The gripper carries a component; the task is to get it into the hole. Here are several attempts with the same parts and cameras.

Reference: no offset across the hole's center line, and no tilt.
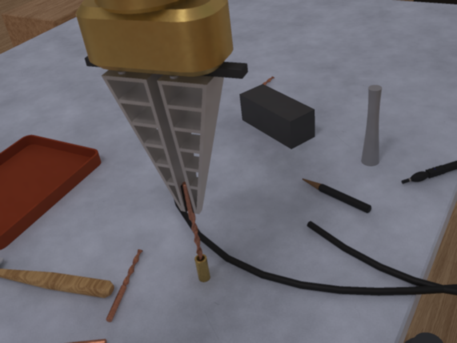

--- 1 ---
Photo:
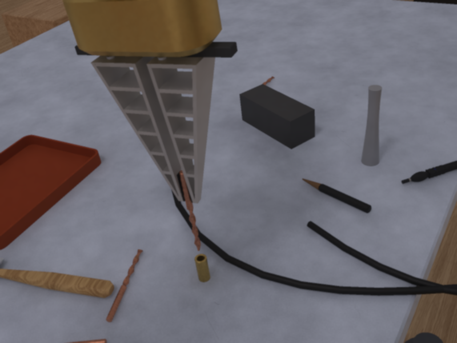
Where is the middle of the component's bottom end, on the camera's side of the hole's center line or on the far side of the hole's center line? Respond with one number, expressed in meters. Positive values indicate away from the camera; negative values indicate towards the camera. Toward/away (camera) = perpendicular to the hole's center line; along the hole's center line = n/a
0.0000

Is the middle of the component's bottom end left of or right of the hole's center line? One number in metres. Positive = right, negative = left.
0.0000
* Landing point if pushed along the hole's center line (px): (200, 257)
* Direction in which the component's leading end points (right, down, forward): [0.12, 0.80, 0.58]

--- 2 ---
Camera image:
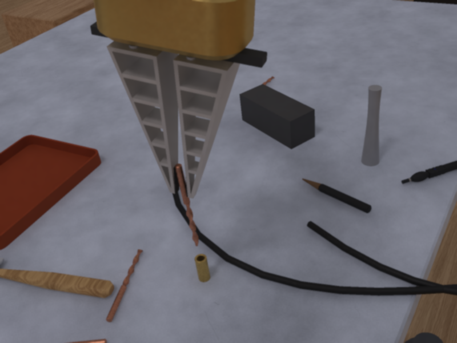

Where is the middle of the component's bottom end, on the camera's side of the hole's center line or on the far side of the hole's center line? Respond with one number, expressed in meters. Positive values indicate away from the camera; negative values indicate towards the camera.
-0.0010

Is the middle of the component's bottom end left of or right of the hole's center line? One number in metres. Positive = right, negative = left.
-0.0008
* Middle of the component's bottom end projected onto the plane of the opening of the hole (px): (199, 259)
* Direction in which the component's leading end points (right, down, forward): [0.13, 0.81, 0.57]

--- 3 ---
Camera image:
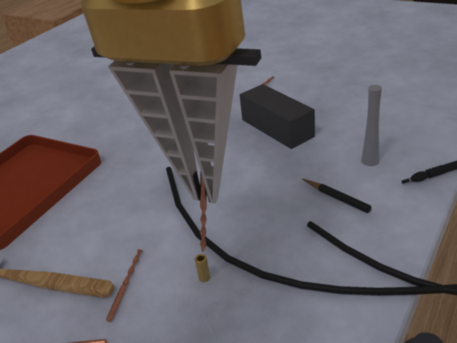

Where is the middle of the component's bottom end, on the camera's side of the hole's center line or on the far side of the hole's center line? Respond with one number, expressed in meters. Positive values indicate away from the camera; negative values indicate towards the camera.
-0.0018

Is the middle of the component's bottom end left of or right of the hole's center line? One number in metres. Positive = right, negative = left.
0.0029
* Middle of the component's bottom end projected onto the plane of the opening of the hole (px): (204, 258)
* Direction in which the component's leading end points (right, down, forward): [-0.04, 0.83, 0.55]

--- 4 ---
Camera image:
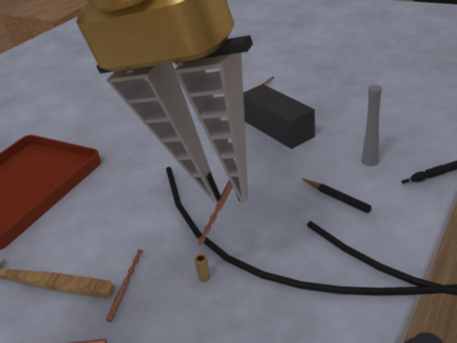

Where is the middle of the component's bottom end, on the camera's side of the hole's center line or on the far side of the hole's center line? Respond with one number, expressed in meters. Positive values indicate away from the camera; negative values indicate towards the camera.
0.0033

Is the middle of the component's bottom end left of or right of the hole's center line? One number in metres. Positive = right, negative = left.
0.0014
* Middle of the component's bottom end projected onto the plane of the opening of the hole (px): (201, 254)
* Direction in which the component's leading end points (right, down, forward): [-0.37, 0.73, 0.57]

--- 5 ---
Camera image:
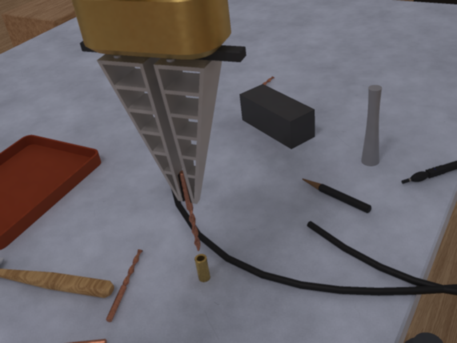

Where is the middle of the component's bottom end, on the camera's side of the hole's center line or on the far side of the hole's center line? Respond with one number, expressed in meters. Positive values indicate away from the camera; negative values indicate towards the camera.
-0.0003

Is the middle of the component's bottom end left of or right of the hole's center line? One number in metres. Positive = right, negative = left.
-0.0002
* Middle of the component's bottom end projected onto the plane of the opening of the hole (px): (200, 258)
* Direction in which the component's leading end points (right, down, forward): [0.11, 0.80, 0.59]

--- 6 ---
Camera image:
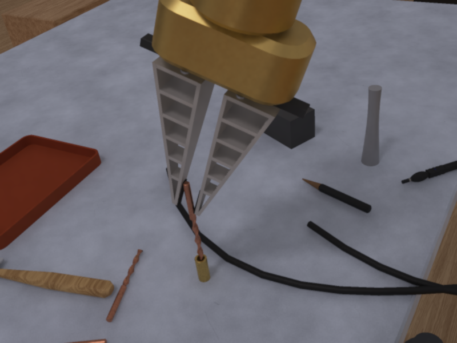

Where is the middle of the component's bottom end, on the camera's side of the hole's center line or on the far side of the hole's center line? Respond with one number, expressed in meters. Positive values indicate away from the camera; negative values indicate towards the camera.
-0.0004

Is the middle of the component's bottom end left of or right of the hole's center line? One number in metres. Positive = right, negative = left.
0.0005
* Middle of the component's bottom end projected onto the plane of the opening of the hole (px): (201, 258)
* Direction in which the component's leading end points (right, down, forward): [0.11, 0.80, 0.59]

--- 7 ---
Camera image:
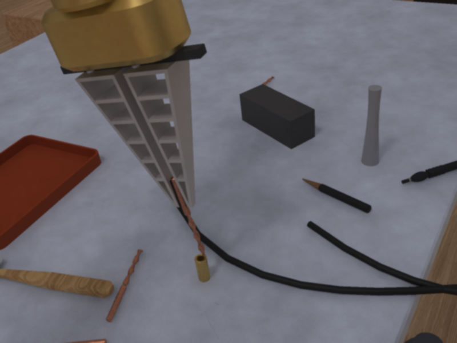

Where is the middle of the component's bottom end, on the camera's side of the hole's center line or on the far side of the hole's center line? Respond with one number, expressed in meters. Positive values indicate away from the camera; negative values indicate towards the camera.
0.0006

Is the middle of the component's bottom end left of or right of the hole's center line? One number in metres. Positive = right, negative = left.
0.0029
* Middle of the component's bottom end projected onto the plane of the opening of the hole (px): (204, 256)
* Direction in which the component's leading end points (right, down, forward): [0.26, 0.82, 0.51]
